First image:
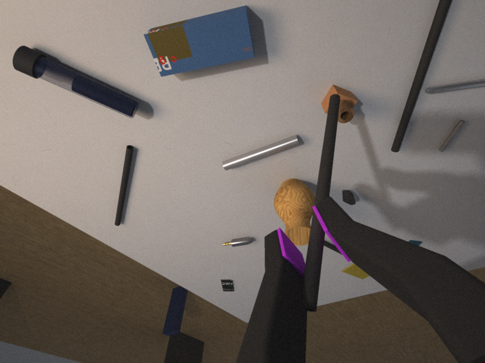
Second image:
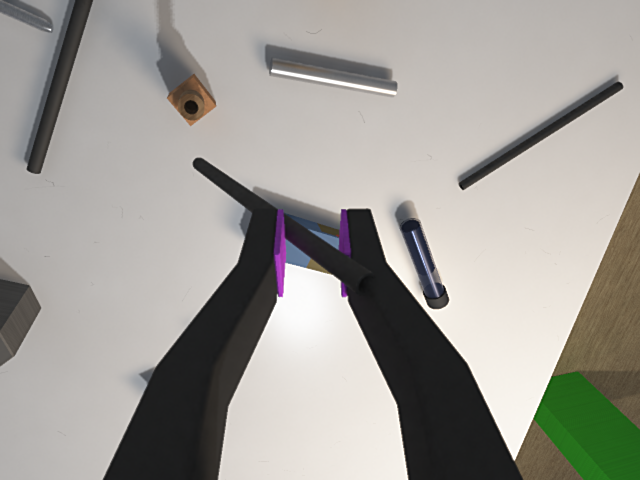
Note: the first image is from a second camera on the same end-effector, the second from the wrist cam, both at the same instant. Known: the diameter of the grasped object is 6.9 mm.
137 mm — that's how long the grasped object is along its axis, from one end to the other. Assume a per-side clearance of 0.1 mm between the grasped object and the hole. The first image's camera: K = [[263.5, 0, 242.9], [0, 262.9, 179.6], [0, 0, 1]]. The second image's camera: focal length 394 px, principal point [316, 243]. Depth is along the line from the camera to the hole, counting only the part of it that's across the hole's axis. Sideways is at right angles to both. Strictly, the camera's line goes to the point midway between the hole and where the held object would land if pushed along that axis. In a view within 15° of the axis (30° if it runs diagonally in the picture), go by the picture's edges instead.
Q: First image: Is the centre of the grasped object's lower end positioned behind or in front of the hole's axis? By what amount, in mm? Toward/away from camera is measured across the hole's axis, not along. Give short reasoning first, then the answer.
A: Tip at [335, 98], hole at [345, 115]
Gap along the axis ≈ 13.8 mm
Pushed straight in, it lands at [330, 89]
Its miss has a component of 29.6 px toward the viewer
Scale that way ≈ 1.15 px/mm
Offset = 29.6 / 1.15 = 25.7 mm
So: in front, 25.7 mm

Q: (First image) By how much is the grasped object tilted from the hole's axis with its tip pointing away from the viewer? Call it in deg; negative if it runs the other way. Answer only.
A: -3
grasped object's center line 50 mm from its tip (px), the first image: [328, 151]
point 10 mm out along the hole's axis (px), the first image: [348, 122]
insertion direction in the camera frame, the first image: [0.03, -0.67, 0.74]
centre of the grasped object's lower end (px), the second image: [199, 163]
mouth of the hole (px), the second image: [191, 107]
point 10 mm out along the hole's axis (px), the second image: [190, 111]
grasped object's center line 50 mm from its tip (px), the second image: [236, 191]
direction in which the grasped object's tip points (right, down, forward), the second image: [-0.54, -0.38, 0.75]
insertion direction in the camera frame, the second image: [-0.24, -0.48, 0.84]
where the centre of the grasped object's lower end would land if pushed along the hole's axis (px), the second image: [199, 156]
